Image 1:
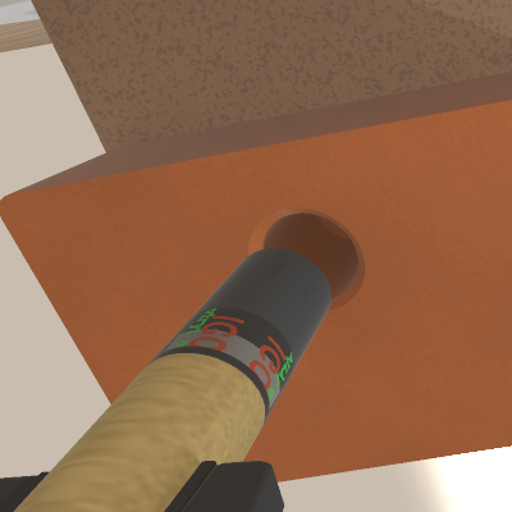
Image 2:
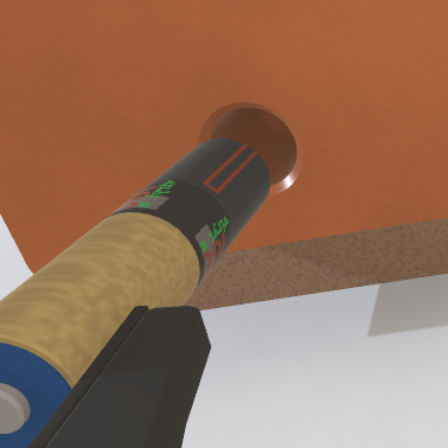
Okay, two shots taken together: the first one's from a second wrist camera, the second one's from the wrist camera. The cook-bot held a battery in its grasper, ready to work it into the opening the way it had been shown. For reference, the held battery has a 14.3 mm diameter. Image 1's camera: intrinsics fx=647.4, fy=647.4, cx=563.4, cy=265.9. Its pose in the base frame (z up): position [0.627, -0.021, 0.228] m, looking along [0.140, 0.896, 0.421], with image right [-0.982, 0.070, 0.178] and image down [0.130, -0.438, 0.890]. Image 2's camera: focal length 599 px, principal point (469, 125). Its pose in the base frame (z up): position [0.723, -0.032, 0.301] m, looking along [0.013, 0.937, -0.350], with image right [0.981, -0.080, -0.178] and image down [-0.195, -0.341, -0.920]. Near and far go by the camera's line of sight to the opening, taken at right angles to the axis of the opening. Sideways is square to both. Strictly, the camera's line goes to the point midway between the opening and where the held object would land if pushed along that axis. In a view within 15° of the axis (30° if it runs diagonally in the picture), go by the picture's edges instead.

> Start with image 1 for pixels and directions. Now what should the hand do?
It's lined up and straight, so push it straight in.

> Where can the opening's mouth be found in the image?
(307, 261)

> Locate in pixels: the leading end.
(284, 289)

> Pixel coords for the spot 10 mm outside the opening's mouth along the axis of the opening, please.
(284, 289)

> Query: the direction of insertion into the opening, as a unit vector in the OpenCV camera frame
[-0.02, -0.42, 0.91]

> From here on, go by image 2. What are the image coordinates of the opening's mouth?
(250, 151)

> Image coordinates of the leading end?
(228, 177)

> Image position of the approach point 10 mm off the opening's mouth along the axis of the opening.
(230, 175)

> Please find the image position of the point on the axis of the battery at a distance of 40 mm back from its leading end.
(76, 330)

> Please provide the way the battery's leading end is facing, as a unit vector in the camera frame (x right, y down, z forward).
[0.02, -0.32, 0.95]

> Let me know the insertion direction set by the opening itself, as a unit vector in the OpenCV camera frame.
[0.01, -0.36, 0.93]

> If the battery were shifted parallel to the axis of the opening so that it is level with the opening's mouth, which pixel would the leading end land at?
(250, 152)

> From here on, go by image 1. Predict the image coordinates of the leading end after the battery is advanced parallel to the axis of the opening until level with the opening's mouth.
(307, 260)
